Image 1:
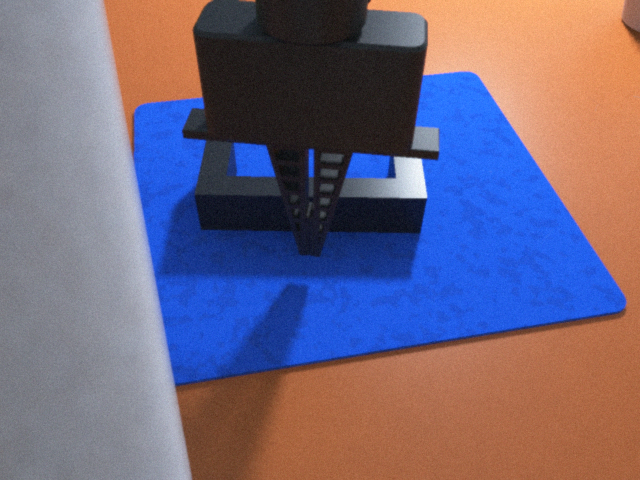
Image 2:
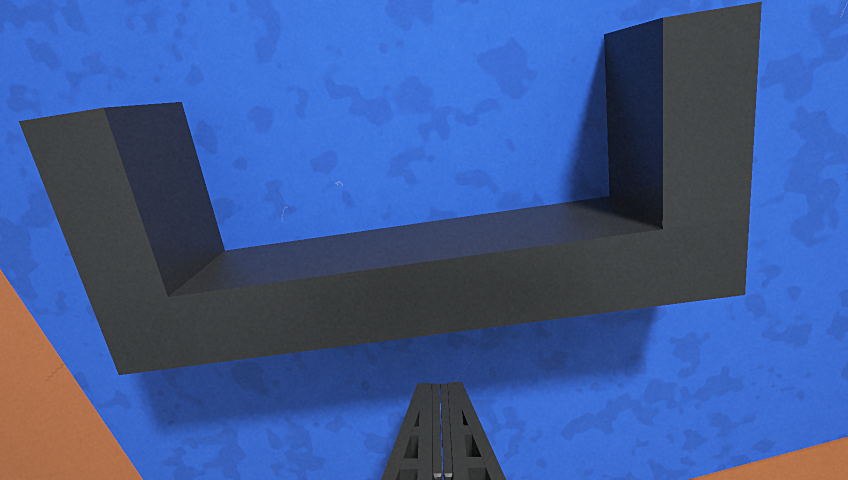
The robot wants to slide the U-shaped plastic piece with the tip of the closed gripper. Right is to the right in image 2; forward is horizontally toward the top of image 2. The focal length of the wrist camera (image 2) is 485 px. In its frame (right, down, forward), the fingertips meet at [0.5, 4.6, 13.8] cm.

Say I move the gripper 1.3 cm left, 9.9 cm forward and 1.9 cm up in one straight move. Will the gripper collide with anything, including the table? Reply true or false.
true

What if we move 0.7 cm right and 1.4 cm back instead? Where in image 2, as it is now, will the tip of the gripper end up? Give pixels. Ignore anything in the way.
[462, 442]

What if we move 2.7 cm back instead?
[439, 476]

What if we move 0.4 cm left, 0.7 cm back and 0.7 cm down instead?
[427, 406]

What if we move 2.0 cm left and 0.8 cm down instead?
[372, 384]

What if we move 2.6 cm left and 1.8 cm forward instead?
[345, 346]
